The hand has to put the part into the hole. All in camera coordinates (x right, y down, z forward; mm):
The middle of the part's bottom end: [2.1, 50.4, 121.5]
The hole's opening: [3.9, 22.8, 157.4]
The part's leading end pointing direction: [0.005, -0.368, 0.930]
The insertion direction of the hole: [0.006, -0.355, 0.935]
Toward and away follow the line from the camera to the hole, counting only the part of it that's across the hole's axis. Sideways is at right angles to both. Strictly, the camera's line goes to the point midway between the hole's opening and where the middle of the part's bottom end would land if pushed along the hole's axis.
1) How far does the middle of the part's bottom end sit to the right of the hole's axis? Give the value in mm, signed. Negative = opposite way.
-1.8

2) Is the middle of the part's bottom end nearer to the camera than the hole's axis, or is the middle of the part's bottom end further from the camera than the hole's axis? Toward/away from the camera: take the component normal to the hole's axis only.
Further

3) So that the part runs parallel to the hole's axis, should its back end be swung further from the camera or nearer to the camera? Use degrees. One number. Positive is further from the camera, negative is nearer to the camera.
-1
